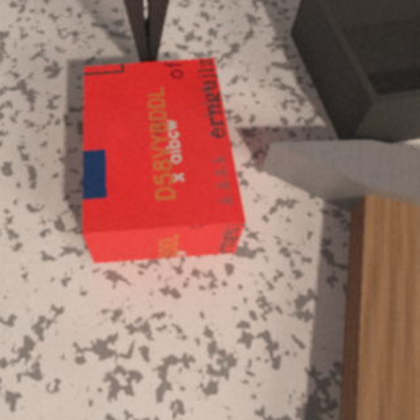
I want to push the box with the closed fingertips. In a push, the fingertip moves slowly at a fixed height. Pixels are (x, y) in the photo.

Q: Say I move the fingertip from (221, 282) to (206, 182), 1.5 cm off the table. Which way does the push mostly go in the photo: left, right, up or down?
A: up

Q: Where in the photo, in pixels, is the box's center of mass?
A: (156, 156)

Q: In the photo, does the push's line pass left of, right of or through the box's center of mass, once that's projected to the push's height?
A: Right of it

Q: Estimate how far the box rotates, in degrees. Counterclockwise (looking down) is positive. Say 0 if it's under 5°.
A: 20
